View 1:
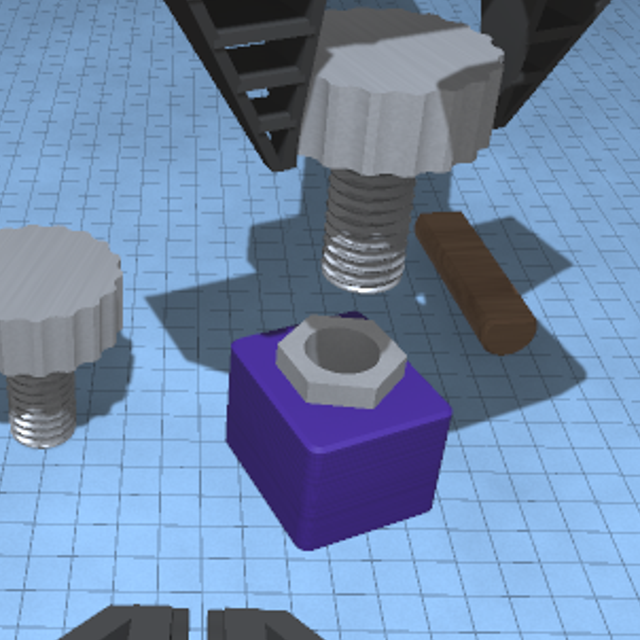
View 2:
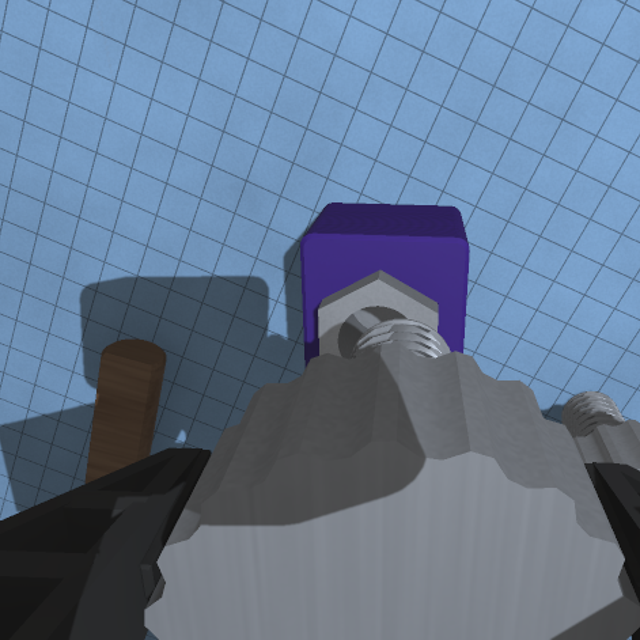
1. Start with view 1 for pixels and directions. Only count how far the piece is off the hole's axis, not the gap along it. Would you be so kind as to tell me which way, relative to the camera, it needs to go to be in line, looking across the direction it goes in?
Away from the camera

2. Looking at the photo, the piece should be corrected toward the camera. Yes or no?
No

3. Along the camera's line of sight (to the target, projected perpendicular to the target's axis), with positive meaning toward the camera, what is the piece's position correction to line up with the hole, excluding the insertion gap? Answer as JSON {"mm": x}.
{"mm": -15.2}

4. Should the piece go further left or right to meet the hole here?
left

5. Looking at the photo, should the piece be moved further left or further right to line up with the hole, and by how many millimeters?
Further left, 2.1 mm
